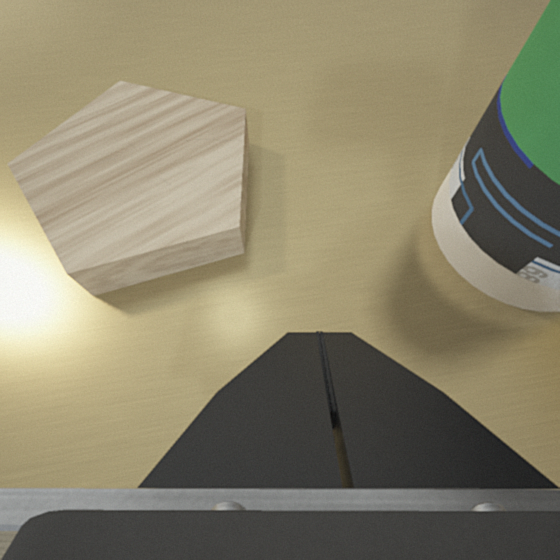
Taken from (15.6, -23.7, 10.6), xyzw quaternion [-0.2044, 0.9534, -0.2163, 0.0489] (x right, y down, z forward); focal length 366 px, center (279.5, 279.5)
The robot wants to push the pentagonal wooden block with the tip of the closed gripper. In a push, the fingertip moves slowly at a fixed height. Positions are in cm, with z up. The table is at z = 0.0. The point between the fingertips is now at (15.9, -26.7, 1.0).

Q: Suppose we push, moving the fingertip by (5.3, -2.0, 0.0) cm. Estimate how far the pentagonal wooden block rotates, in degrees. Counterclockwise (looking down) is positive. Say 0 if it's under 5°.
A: 0

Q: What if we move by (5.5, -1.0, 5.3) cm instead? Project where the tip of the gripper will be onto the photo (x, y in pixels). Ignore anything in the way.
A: (83, 79)

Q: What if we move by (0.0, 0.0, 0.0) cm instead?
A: (319, 338)
